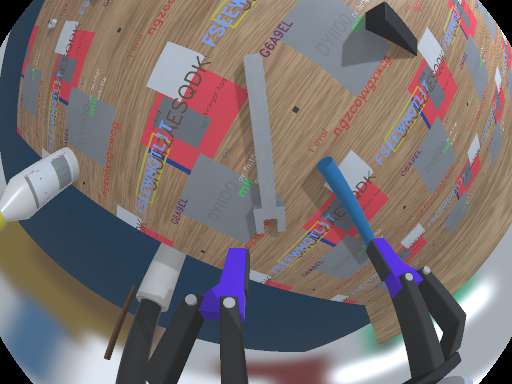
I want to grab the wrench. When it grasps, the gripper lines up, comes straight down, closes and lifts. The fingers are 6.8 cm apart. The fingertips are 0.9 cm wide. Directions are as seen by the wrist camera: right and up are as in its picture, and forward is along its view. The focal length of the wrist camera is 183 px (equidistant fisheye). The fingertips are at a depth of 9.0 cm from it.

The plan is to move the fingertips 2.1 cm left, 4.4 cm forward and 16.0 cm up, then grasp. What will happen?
A finger catches its edge, and pushes it aside.

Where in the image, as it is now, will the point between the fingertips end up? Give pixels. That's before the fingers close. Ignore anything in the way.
(266, 51)

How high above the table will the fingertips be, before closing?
0.7 cm
